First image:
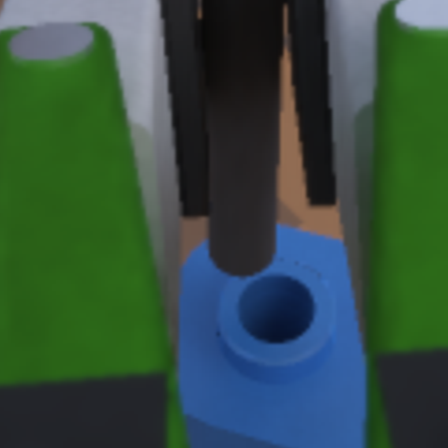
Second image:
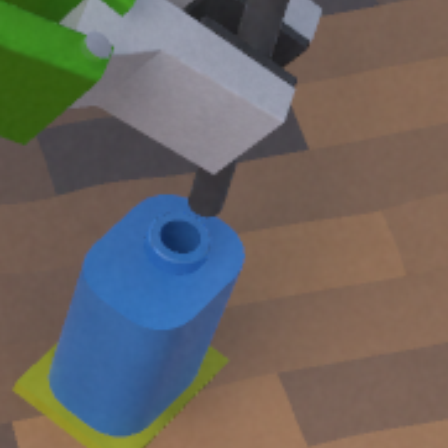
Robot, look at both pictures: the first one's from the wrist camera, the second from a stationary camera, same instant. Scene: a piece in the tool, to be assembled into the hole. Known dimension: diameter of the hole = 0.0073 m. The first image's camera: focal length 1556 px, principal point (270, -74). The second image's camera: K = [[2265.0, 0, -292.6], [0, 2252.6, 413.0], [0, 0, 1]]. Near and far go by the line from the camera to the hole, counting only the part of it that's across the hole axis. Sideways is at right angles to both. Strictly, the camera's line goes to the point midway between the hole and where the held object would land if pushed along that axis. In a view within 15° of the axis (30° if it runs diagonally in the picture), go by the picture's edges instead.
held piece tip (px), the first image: (242, 246)

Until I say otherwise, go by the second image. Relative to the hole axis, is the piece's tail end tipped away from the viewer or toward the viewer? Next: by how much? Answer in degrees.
1.6° toward

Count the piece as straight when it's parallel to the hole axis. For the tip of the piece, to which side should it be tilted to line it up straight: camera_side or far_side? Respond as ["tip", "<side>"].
["tip", "camera_side"]

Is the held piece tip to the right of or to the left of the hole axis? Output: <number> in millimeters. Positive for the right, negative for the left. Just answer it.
+2

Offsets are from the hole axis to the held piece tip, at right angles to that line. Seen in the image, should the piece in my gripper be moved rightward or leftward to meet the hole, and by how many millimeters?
Leftward, 2 mm
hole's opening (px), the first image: (276, 308)
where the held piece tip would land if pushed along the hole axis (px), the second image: (195, 228)
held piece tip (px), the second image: (205, 202)
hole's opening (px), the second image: (180, 236)
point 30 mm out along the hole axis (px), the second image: (219, 131)
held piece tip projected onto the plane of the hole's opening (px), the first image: (244, 291)

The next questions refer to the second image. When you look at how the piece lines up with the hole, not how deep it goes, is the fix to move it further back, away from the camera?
No

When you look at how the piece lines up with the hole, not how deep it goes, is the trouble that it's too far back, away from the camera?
Yes
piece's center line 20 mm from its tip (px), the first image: (242, 120)

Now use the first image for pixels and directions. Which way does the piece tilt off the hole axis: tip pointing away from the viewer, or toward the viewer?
away

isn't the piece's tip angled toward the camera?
no
